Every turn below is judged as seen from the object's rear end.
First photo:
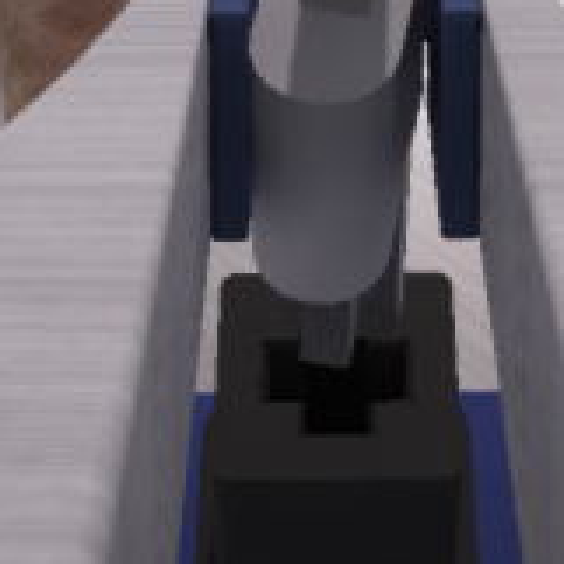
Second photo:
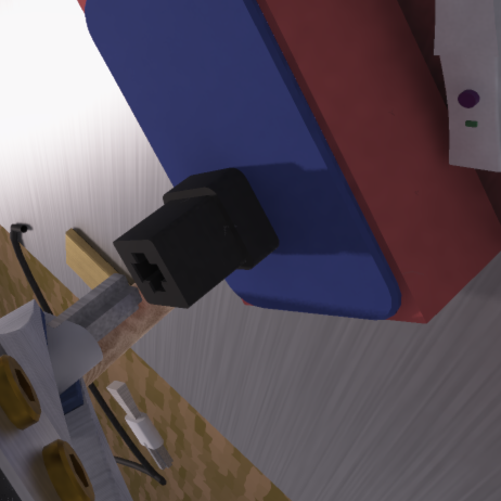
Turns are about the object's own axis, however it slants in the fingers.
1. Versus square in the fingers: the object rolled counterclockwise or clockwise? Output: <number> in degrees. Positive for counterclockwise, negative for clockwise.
-11

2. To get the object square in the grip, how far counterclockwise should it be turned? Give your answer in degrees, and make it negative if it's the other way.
11

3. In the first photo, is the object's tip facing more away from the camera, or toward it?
away
